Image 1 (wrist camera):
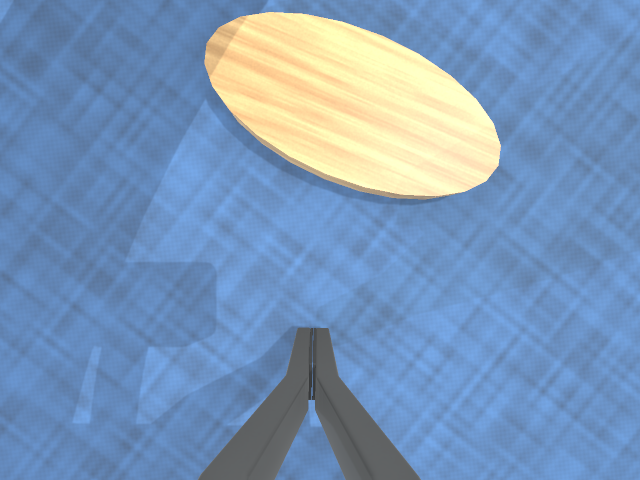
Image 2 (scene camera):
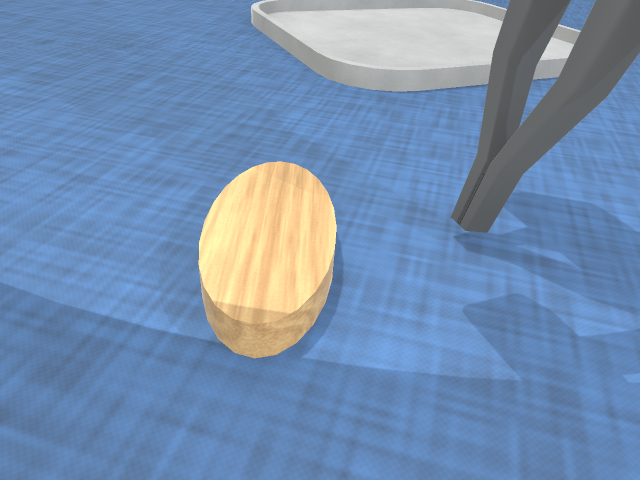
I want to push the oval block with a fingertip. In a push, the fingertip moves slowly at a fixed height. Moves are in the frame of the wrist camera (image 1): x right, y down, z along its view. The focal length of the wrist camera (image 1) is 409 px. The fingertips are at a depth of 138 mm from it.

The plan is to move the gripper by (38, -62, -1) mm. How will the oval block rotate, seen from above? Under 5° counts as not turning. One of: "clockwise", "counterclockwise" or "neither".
counterclockwise

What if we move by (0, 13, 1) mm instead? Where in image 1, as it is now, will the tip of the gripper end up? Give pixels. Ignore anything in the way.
(312, 379)

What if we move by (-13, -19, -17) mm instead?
(269, 295)
